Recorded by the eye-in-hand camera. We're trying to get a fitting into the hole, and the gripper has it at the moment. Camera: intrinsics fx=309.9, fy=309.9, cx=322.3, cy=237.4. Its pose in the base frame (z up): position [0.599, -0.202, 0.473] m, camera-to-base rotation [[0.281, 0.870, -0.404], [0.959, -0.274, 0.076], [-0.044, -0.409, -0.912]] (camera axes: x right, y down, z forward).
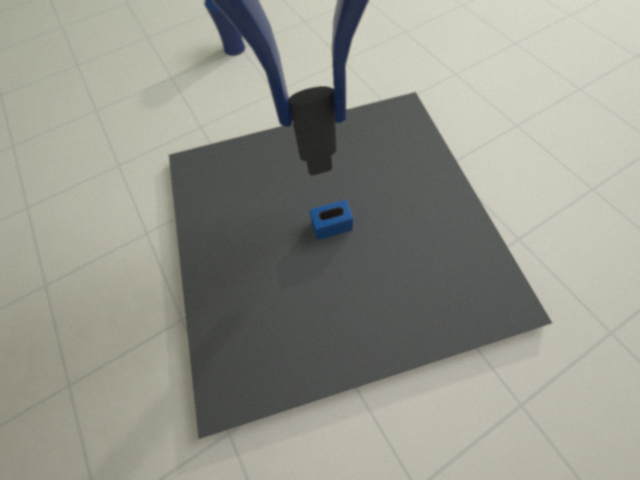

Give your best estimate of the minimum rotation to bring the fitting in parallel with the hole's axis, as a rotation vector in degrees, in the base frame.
[-1, 3, 0]
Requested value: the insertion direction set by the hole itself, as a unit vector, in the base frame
[0.00, 0.00, -1.00]
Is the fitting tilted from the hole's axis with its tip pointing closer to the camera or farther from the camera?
closer
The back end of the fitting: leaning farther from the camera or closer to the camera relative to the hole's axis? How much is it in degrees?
farther, 3°
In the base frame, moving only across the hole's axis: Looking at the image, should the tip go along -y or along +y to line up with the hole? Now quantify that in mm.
0 mm
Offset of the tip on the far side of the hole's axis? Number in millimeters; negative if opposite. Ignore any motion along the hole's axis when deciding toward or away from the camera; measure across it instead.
11
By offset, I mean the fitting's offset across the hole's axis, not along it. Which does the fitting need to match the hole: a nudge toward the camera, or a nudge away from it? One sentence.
It needs a nudge toward the camera.
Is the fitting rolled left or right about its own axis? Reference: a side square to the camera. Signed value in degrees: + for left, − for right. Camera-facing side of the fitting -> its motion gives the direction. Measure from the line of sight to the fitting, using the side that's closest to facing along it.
-10
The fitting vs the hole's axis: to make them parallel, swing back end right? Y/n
yes
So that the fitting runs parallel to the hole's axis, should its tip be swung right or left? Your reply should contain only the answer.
left
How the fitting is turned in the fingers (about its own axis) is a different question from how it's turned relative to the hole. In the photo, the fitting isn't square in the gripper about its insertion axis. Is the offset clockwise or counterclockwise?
Counterclockwise
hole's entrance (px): [331, 213]
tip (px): [320, 170]
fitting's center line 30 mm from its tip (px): [311, 101]
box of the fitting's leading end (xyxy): [308, 165, 331, 175]
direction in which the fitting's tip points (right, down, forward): [0.07, 0.45, 0.89]
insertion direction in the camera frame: [0.04, 0.41, 0.91]
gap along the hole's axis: 14 mm
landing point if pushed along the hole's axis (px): [322, 191]
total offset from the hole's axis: 11 mm
